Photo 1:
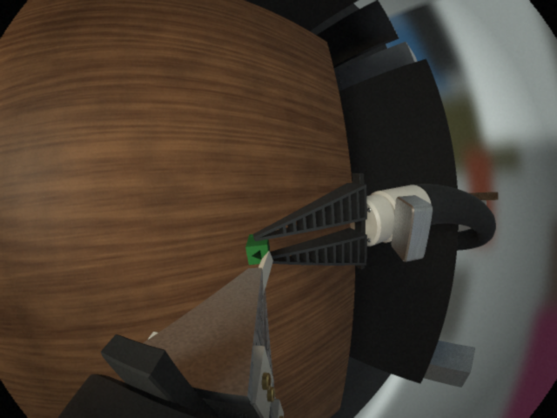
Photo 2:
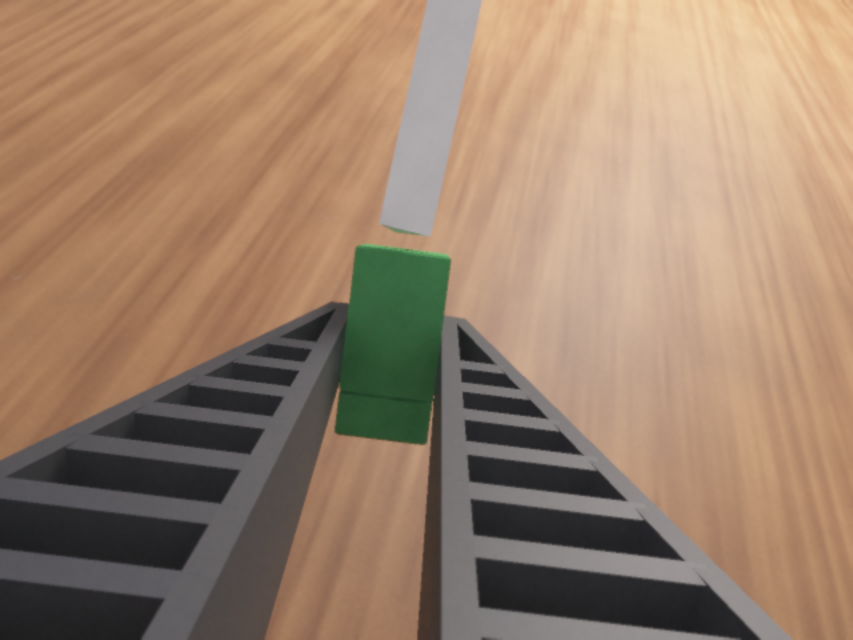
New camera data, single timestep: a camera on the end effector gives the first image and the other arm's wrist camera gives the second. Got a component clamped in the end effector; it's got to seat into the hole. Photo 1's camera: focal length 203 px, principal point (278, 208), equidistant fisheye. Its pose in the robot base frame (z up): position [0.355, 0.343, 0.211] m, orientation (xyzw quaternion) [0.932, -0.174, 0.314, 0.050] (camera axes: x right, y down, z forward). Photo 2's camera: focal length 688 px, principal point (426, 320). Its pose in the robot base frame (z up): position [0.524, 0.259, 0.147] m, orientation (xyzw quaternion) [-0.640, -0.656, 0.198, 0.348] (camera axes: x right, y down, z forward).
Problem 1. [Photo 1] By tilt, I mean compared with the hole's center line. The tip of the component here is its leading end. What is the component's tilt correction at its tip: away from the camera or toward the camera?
The tip needs 4° toward the camera.

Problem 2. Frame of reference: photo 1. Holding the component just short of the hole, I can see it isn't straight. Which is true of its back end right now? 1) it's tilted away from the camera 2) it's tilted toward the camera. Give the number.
2

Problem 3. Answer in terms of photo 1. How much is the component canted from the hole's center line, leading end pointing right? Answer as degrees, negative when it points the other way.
7

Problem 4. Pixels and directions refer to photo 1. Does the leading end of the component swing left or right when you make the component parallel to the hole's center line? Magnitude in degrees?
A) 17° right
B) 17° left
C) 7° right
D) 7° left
D

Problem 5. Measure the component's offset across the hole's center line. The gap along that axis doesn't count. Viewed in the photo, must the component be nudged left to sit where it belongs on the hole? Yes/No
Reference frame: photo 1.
Yes

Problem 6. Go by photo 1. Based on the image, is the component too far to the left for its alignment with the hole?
No

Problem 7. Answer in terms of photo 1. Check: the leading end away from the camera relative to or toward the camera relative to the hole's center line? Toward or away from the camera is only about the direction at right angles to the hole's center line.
Toward

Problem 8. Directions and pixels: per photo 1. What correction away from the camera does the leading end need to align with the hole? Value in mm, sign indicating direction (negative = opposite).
1

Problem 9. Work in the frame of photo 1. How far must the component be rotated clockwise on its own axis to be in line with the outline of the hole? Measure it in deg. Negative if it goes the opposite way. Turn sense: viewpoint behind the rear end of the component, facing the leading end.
13
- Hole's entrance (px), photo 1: (257, 255)
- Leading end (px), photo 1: (268, 256)
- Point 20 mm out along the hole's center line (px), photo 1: (256, 266)
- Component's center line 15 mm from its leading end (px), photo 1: (265, 263)
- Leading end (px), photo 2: (401, 231)
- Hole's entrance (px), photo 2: (405, 249)
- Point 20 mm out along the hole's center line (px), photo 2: (419, 141)
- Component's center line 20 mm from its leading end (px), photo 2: (426, 118)
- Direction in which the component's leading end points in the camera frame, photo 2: [-0.21, 0.98, 0.01]
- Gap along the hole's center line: 3 mm
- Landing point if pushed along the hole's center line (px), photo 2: (399, 250)
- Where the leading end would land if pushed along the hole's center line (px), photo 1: (268, 254)
